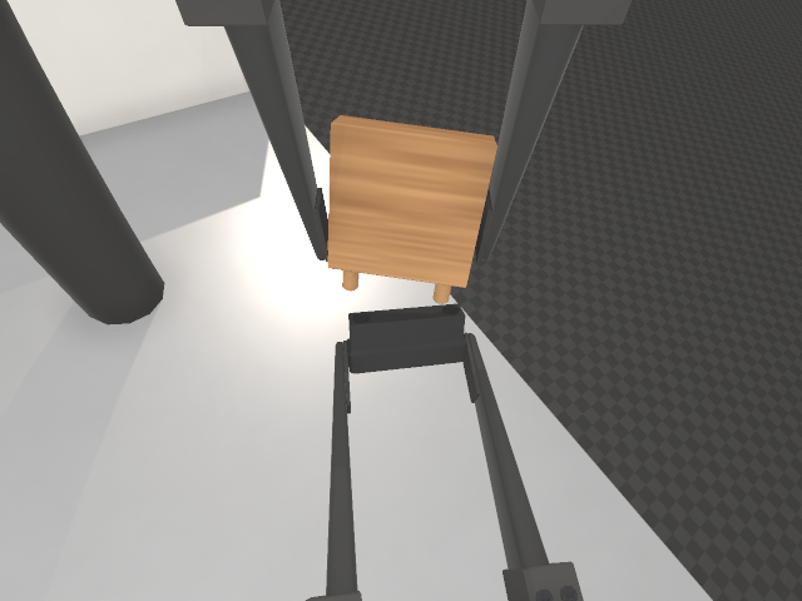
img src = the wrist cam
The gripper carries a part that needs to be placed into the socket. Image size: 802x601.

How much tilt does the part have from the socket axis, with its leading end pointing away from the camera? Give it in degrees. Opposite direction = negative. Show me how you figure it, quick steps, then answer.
Leading end at (395, 293)
50 mm back along its center line: (410, 171)
If it were straight, that would be at (395, 167)
The difference has a component of 1.9 px closer to the camera
At about 0.73 px/mm, that's 1.9 / 0.73 = 2.6 mm
Its back end leans asin(2.6 / 50) = 3° that way, so its leading end points farther from the camera
=> 3
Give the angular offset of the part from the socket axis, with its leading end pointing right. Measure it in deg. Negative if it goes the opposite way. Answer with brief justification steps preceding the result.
Leading end at (395, 293)
50 mm back along its center line: (410, 171)
If it were straight, that would be at (395, 167)
The difference has a component of 14.6 px right
At about 2.91 px/mm, that's 14.6 / 2.91 = 5.0 mm
Its back end leans asin(5.0 / 50) = 6° that way, so its leading end points left
=> -6
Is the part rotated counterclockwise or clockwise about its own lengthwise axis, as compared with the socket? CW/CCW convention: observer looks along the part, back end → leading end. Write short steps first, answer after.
Across its leading end, its midline runs from (342, 286) to (448, 301)
Matched to the socket, that would run from (341, 294) to (446, 293)
So it's rolled about 16° clockwise
=> clockwise
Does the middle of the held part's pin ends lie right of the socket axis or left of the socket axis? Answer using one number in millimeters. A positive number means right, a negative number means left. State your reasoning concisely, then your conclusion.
Leading end at (395, 293), socket at (406, 314)
Gap along the axis ≈ 7.7 mm
Pushed straight in, it lands at (395, 310)
Its miss has a component of 11.8 px left
Scale that way ≈ 2.45 px/mm
Offset = 11.8 / 2.45 = 4.8 mm
=> -4.8
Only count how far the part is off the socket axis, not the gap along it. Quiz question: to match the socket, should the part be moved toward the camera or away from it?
Toward it
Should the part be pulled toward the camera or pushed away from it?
pulled
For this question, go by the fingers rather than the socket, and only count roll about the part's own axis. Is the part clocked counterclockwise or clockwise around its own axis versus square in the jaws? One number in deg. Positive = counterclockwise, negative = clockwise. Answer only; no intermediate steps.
-5
